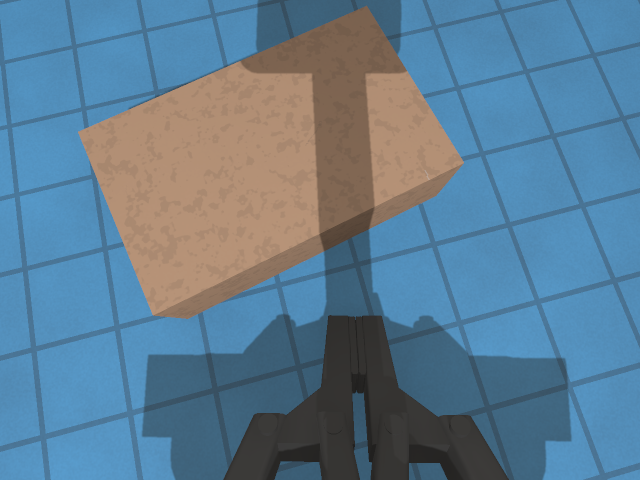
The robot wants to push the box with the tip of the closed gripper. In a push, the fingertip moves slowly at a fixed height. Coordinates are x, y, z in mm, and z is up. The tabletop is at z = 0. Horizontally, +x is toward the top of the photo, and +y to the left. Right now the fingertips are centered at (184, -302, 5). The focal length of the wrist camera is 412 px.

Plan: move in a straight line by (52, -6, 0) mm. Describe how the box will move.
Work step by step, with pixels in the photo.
The push goes from (354, 326) to (368, 166).
In the photo, it goes mostly up.
The center of mass is at (274, 166). Projected to the push's height, it's at (277, 177).
The push's line passes right of the center of mass.
Pushing up, right of the center of mass, turns it counterclockwise.
Answer: It slides, and turns counterclockwise by about 25° (seen from above).
